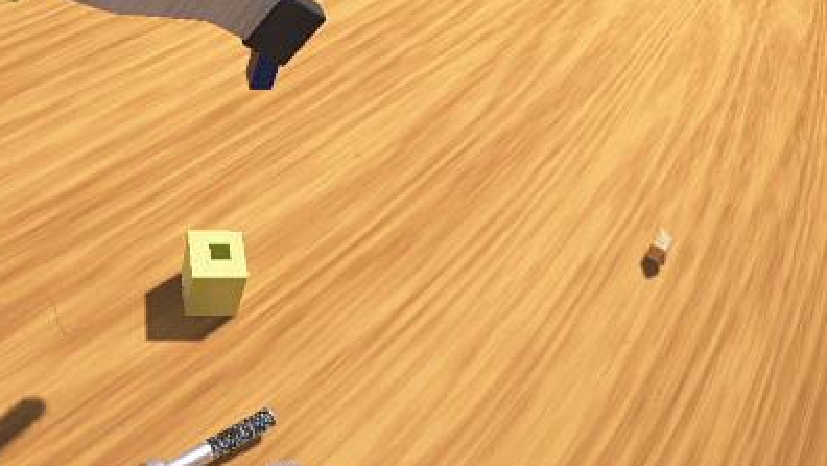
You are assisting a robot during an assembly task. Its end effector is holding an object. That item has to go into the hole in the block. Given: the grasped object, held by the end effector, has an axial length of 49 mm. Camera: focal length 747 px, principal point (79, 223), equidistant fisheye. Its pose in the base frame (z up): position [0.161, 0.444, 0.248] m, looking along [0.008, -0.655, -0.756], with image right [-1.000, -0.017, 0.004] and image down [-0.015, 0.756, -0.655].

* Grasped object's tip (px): (258, 80)
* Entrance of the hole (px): (220, 251)
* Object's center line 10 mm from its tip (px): (264, 59)
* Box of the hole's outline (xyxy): [208, 243, 231, 260]
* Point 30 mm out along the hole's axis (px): (232, 199)
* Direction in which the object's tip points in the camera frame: [0.01, 0.48, 0.88]
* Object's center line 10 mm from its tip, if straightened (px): (263, 54)
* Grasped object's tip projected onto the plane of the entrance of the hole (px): (220, 252)

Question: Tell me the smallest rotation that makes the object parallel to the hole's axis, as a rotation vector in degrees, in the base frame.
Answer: [12, 0, 0]

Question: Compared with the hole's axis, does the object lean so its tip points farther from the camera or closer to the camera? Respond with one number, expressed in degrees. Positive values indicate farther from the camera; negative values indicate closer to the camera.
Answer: 12

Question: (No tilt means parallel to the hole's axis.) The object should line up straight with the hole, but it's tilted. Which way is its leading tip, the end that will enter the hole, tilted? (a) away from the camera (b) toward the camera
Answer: a

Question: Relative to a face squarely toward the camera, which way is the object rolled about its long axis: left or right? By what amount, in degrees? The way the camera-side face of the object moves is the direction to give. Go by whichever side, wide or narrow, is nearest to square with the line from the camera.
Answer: Can't tell exactly from this view: probably between 8 degrees right and 42 degrees right. I'd look again from closer, or from another side.

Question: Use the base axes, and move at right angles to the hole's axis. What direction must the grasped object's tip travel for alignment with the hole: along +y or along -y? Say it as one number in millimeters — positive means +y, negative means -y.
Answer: -0.2

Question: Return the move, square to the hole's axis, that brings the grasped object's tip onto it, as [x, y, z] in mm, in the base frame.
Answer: [0.2, -0.2, 0.0]

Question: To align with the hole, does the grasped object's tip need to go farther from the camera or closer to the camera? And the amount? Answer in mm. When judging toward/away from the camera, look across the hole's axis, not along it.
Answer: 0.1 mm farther

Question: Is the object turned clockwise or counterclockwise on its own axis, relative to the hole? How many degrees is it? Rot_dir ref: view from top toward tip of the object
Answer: Hard to tell from this view: somewhere between 4 degrees clockwise and 31 degrees counterclockwise. I'd look again from closer, or from another side.
